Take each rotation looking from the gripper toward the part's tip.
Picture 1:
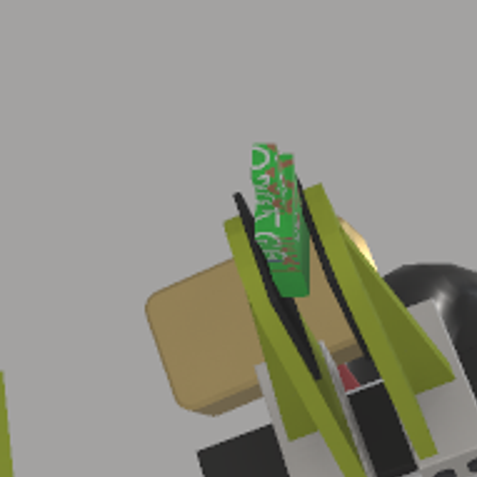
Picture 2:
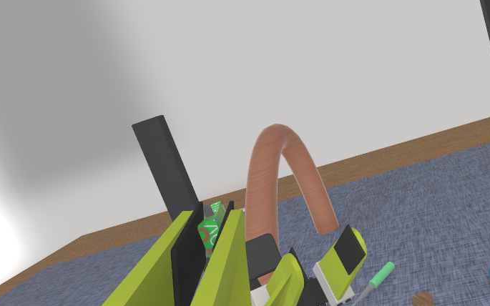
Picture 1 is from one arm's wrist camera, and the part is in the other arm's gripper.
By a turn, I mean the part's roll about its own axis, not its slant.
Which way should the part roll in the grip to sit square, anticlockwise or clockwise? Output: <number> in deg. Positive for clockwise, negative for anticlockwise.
+19

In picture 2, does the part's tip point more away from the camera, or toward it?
Away

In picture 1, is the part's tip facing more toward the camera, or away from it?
Toward
